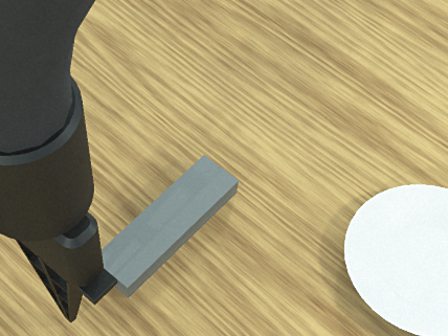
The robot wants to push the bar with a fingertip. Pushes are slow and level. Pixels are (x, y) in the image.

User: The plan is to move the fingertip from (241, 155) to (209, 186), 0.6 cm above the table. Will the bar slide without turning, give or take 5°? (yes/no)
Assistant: yes
